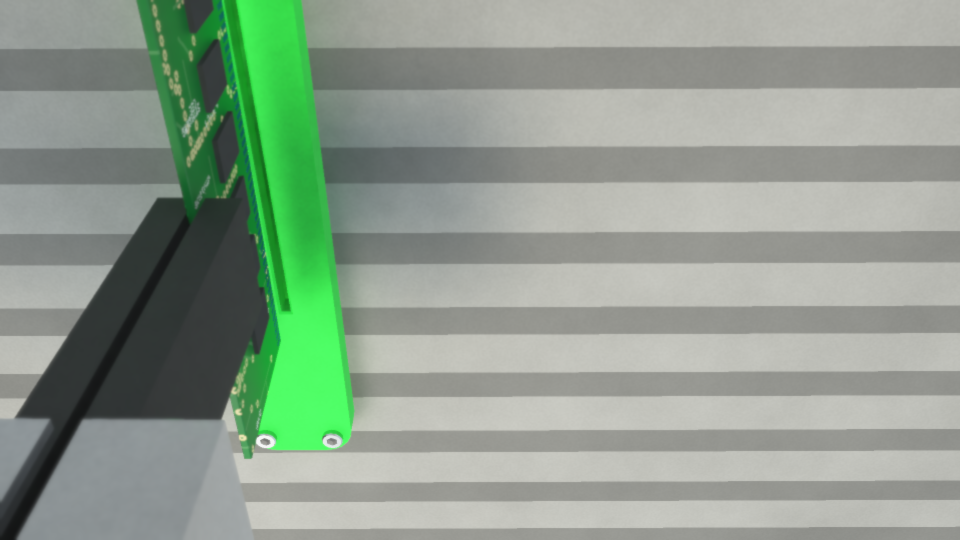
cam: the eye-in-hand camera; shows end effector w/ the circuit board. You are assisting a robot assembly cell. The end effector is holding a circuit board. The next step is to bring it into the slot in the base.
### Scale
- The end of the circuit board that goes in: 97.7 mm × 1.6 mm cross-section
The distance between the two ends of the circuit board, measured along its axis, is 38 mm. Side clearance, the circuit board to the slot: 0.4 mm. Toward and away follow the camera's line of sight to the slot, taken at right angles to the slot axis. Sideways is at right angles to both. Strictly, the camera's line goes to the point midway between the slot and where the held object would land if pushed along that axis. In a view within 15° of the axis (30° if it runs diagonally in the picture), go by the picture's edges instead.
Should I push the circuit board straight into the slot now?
No. Move the circuit board 1.3 mm left and 2.0 mm toward the camera. Then slide it straight in.
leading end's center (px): [247, 166]
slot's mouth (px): [254, 138]
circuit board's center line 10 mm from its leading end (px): [237, 189]
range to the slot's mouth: 18.4 cm
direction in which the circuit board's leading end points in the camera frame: [-0.04, -0.58, 0.82]
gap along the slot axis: 8.4 mm
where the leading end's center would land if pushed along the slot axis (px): [256, 148]
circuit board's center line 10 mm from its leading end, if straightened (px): [235, 189]
